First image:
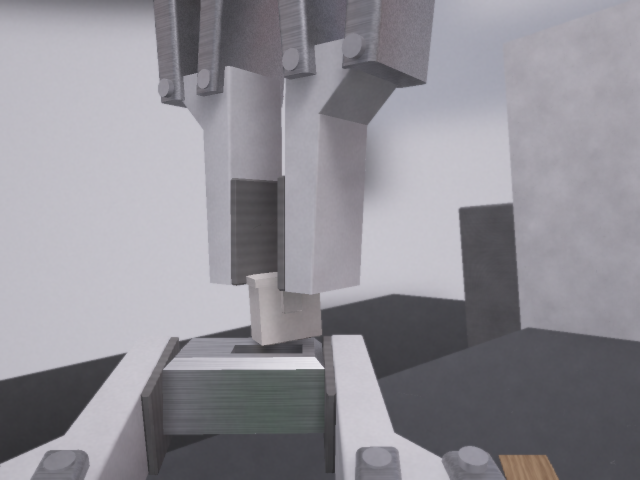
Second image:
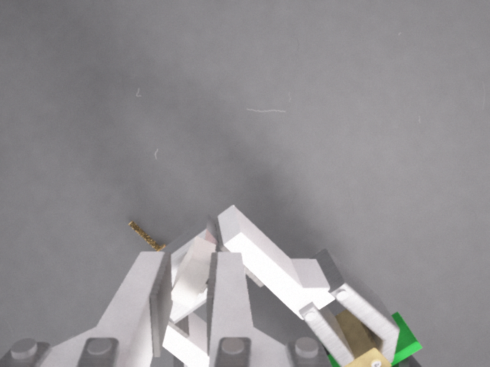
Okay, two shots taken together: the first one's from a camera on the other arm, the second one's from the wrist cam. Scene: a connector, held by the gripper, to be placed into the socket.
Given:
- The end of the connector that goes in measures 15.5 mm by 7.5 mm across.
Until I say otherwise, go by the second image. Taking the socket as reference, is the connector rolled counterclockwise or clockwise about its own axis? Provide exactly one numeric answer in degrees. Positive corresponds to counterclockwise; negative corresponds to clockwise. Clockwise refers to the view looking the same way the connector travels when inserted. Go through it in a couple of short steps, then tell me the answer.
Across its leading end, its midline runs from (186, 252) to (206, 261)
Matched to the socket, that would run from (189, 249) to (203, 264)
So it's rolled about 24° counterclockwise
Answer: 24

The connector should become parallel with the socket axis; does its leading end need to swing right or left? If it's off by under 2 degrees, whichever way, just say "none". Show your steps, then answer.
Leading end at (196, 257)
10 mm back along its center line: (193, 272)
If it were straight, that would be at (193, 271)
The difference has a component of 0.3 px left
At about 3.05 px/mm, that's 0.3 / 3.05 = 0.1 mm
Its rear end leans asin(0.1 / 10) = 1° that way, so its leading end points right
Answer: none

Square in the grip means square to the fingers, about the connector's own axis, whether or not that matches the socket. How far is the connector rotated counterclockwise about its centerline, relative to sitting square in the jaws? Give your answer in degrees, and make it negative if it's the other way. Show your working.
Across its leading end, its midline runs from (186, 252) to (206, 261)
Square in the fingers, that would run from (185, 256) to (207, 257)
So it's rolled about 27° clockwise
Answer: -27

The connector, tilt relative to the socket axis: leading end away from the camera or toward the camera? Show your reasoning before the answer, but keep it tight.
Leading end at (196, 257)
10 mm back along its center line: (193, 272)
If it were straight, that would be at (193, 271)
The difference has a component of 1.8 px away from the camera
At about 2.71 px/mm, that's 1.8 / 2.71 = 0.7 mm
Its rear end leans asin(0.7 / 10) = 4° that way, so its leading end points toward the camera
Answer: toward

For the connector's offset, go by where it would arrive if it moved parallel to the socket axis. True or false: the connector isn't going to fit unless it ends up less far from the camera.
False

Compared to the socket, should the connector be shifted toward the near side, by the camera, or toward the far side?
Toward the far side, 8.5 mm.
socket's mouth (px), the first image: (267, 349)
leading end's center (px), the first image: (287, 337)
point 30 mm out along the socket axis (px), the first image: (267, 218)
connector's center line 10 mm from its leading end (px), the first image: (284, 297)
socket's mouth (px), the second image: (202, 278)
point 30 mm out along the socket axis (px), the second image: (194, 331)
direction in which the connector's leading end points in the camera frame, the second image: [0.00, -0.35, 0.94]
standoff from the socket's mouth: 0.7 mm
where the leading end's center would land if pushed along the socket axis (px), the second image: (196, 256)
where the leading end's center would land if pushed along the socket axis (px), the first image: (287, 340)
